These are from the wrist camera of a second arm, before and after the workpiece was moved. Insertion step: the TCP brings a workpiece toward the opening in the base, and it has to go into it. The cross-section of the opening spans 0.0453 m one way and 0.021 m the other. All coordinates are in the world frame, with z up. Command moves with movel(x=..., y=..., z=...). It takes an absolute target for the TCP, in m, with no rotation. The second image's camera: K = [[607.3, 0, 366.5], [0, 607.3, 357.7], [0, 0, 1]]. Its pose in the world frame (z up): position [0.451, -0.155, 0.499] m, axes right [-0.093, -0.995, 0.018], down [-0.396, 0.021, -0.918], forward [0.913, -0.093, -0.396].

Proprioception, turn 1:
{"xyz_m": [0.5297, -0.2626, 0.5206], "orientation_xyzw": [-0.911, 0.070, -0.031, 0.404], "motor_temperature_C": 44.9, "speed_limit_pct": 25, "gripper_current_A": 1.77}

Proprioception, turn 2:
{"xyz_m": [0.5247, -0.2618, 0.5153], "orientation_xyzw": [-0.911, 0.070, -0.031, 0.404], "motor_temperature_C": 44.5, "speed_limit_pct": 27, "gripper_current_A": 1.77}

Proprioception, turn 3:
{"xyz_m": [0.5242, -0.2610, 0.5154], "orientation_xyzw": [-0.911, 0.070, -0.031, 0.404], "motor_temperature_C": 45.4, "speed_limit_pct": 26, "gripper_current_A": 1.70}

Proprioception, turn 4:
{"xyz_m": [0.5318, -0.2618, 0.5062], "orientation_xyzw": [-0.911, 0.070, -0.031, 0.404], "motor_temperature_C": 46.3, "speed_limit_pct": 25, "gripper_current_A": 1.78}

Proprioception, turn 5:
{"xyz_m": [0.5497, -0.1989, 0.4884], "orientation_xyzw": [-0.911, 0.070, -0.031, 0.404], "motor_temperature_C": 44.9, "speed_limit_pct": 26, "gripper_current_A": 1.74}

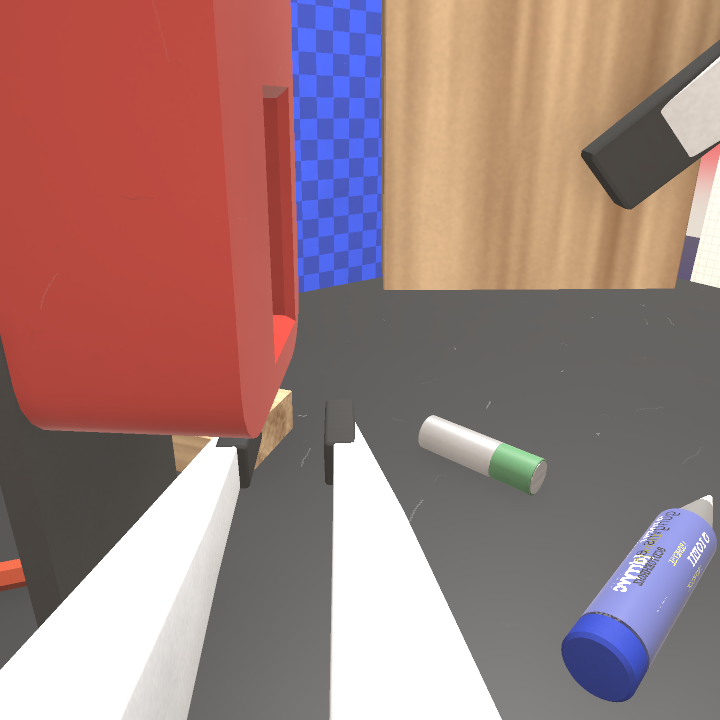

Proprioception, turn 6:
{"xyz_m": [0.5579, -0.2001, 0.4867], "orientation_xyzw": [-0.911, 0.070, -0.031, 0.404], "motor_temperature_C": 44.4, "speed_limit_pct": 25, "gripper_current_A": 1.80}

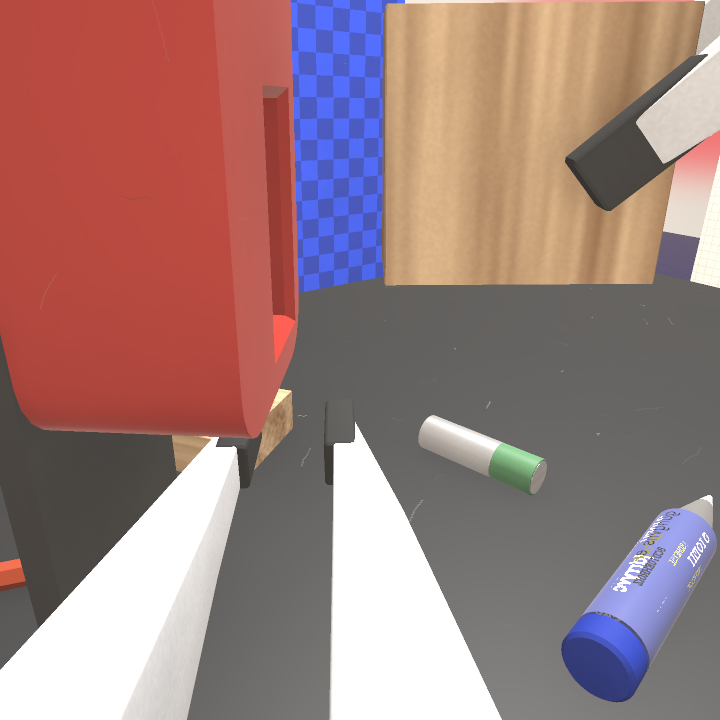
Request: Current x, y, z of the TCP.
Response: [0.5579, -0.2001, 0.4867]
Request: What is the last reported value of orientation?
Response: [-0.911, 0.070, -0.031, 0.404]
